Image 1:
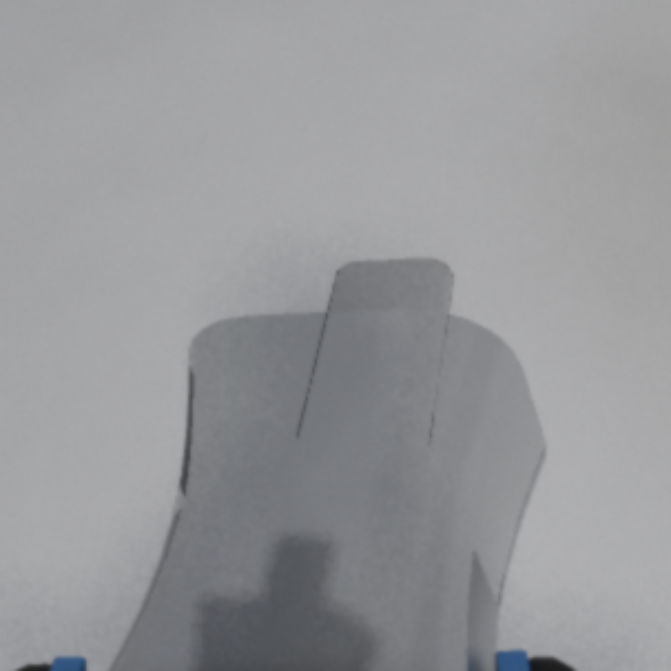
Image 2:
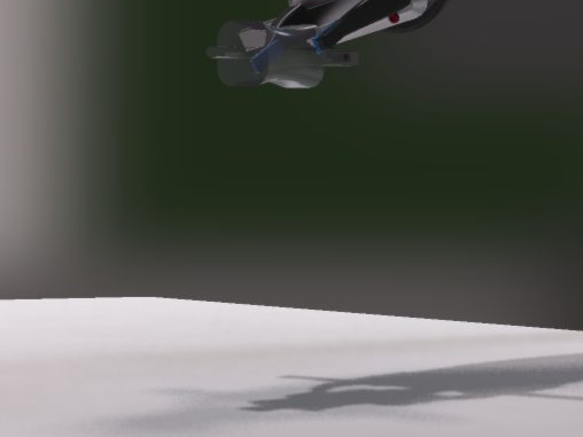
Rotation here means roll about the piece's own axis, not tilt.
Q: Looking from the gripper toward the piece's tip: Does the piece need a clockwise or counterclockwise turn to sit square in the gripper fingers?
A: Clockwise
